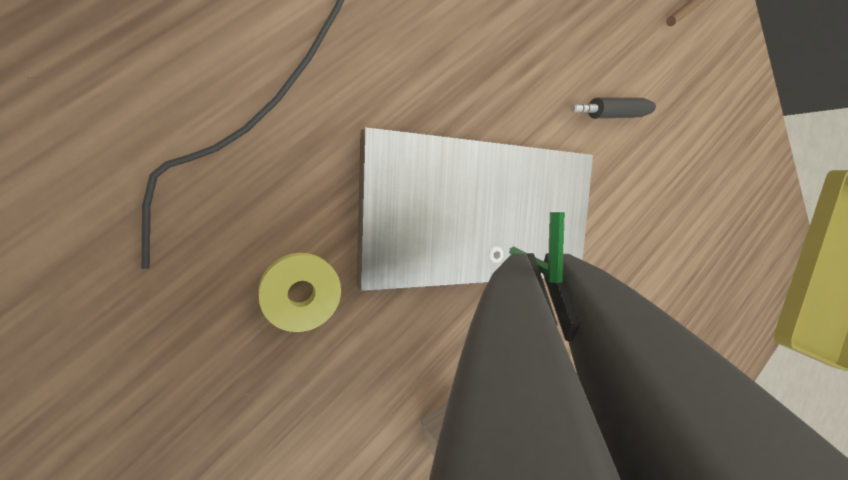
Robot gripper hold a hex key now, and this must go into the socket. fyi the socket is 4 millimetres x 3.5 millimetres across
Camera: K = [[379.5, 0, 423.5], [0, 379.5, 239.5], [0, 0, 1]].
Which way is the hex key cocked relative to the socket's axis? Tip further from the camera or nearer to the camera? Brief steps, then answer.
Tip at [513, 250]
30 mm back along its center line: [538, 264]
If it were straight, that would be at [579, 266]
The difference has a component of 32.4 px nearer to the camera
At about 2.58 px/mm, that's 32.4 / 2.58 = 12.6 mm
Its tail end leans asin(12.6 / 30) = 25° that way, so its tip points further from the camera
Final answer: Further
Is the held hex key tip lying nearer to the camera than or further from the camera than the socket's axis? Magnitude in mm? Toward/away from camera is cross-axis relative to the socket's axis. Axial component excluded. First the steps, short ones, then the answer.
Tip at [513, 250], socket at [497, 255]
Gap along the axis ≈ 19.2 mm
Pushed straight in, it lands at [483, 243]
Its miss has a component of 16.3 px nearer to the camera
Scale that way ≈ 1.99 px/mm
Offset = 16.3 / 1.99 = 8.2 mm
Final answer: Nearer, 8.2 mm
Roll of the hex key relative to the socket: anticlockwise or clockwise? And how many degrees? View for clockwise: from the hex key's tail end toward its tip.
Unclear from this view: somewhere between 24° clockwise and 10° anticlockwise. A closer look or another angle would help.
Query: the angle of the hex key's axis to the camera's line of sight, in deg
15°
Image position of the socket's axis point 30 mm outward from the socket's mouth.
[549, 269]
